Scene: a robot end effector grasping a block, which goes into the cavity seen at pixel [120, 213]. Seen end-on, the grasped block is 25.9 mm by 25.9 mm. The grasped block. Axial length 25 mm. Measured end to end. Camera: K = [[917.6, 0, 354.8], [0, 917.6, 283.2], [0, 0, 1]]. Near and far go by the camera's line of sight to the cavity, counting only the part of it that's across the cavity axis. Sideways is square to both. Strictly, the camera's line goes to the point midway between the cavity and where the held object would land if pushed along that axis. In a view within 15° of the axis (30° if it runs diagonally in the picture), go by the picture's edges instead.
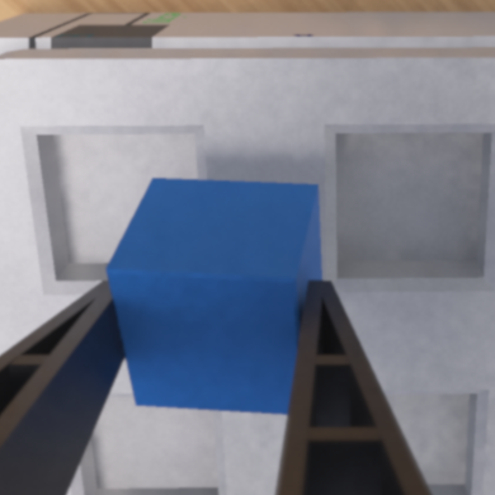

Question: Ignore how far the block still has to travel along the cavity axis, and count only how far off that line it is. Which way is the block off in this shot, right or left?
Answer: It's off to the right.
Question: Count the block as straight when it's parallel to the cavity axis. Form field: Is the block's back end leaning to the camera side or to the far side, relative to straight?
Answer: The back end leans 17° to the far side.
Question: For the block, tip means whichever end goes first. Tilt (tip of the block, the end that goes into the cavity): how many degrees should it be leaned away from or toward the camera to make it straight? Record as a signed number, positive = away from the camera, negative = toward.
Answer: 17°
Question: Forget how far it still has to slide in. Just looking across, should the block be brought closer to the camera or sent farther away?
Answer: farther away
